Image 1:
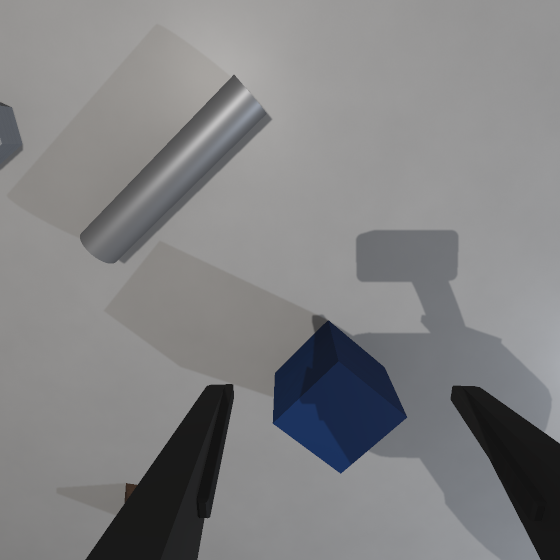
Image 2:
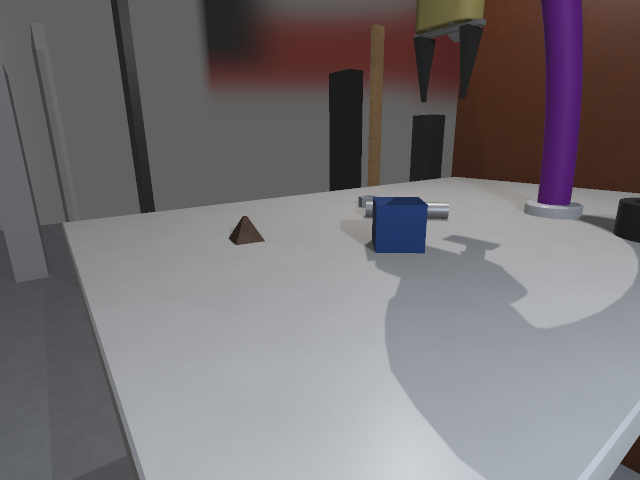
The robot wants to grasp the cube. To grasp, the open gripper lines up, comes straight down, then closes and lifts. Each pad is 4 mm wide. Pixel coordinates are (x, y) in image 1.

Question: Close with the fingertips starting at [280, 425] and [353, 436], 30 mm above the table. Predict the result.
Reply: It slips out as the fingers close.
